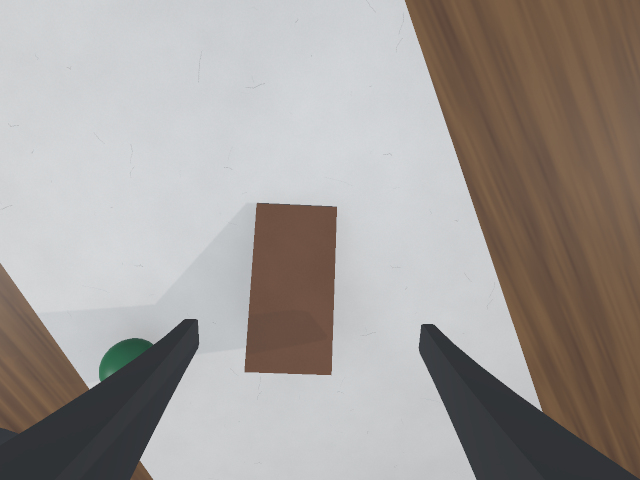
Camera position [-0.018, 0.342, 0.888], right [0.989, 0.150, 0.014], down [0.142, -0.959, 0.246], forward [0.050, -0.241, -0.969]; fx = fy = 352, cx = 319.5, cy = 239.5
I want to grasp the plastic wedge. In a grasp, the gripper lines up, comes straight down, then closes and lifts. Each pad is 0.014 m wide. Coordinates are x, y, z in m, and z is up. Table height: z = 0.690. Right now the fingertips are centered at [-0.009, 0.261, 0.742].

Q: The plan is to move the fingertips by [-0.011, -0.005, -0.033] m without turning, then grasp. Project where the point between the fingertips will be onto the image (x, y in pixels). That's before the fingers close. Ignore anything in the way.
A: [289, 309]

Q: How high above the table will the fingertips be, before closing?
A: 0.019 m

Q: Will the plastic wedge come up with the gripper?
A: Yes
